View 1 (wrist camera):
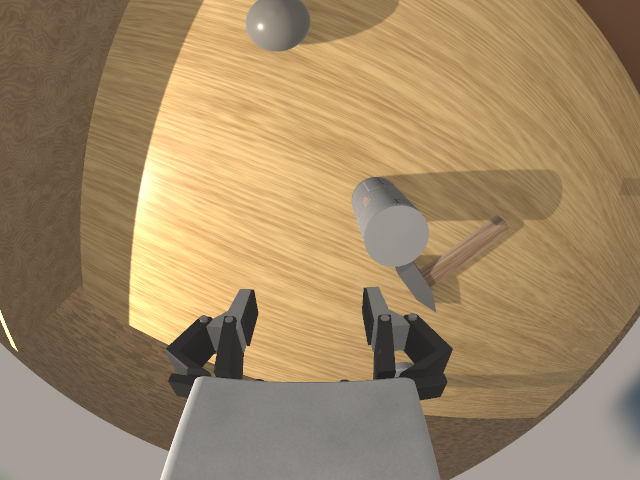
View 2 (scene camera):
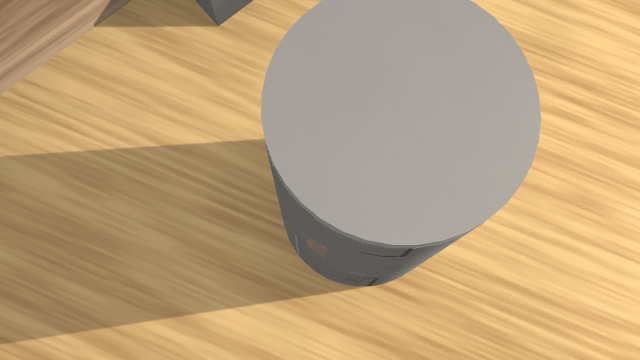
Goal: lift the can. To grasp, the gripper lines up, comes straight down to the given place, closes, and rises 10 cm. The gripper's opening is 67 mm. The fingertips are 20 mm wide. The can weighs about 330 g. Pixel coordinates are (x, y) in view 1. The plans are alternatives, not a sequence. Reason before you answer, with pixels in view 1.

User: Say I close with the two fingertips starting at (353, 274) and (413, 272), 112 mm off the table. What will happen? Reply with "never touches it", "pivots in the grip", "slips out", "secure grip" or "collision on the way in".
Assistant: Way in: clear.
Between the pads: nothing. They close 4 mm to the side of it.
Answer: never touches it

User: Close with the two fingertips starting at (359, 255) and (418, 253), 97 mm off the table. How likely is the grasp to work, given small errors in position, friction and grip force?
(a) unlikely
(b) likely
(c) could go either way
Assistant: Way in: clear.
The fingers overlap it by 25 mm from their tips.
They meet a corner or a slope.
That's too steep for friction to hold.
Answer: a
